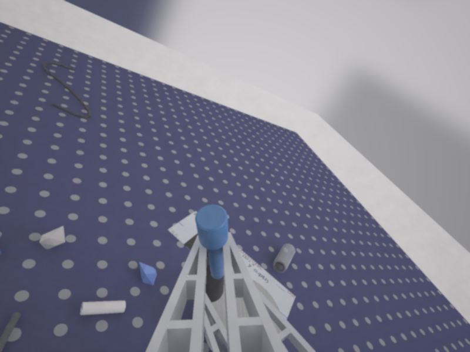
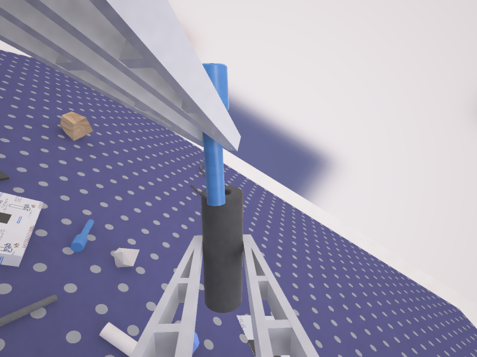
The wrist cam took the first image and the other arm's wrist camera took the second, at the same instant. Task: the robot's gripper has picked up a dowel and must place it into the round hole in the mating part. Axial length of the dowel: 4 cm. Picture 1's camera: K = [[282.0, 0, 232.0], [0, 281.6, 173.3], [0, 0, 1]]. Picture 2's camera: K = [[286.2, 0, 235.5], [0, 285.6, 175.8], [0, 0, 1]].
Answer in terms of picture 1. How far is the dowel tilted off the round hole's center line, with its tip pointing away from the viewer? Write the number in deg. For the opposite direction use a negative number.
-1
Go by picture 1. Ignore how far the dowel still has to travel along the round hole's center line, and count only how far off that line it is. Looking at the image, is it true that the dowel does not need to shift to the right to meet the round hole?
Yes
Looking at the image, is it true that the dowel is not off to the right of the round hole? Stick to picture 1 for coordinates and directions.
No
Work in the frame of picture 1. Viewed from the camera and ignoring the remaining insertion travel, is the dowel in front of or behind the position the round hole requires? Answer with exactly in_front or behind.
in_front
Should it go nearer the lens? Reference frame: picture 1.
No
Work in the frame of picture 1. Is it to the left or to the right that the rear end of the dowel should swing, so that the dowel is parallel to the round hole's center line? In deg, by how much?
3° right
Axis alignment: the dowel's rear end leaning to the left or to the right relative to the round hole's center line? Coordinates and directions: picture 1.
Left
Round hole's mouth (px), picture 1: [209, 250]
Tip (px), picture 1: [217, 272]
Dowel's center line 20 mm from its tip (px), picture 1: [214, 248]
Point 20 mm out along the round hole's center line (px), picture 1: [208, 225]
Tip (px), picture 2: [216, 202]
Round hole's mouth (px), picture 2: [222, 191]
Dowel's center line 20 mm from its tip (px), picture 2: [212, 138]
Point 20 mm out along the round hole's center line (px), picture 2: [221, 134]
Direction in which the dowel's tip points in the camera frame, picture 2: [0.03, 0.97, 0.25]
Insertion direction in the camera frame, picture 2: [0.00, 0.96, 0.29]
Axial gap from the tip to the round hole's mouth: 0.3 mm
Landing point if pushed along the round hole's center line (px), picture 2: [216, 203]
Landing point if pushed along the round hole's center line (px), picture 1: [217, 272]
